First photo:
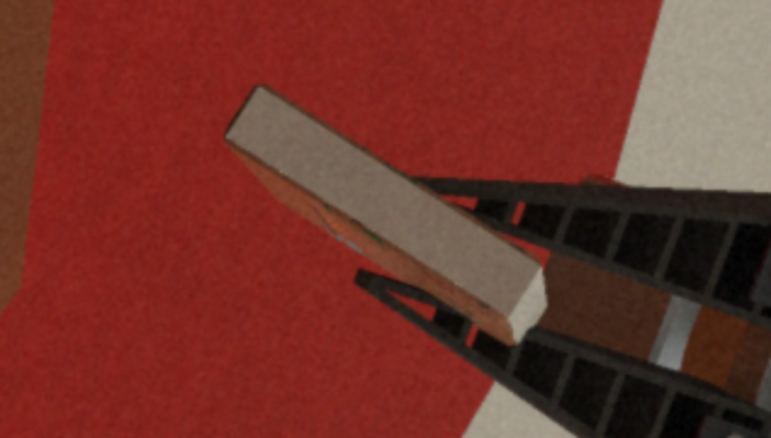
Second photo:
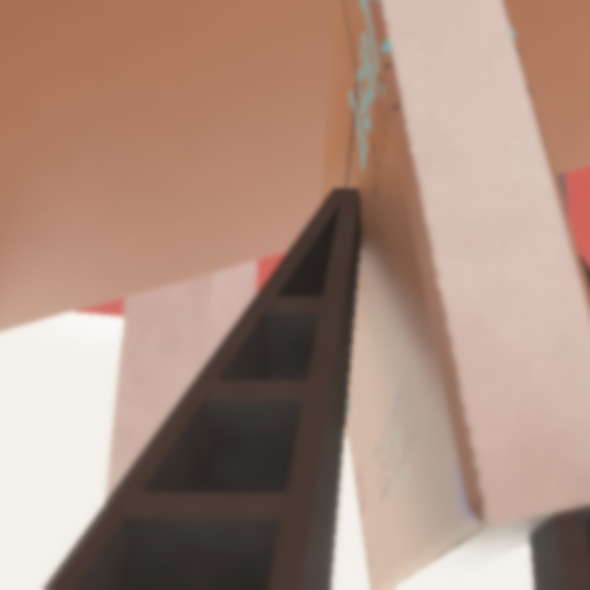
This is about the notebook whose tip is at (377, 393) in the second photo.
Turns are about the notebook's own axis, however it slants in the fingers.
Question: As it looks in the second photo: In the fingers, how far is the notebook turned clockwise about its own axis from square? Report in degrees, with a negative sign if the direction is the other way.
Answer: -11.5
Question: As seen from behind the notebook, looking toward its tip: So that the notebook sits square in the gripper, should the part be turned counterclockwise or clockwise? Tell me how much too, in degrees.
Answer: Clockwise, 11.5°
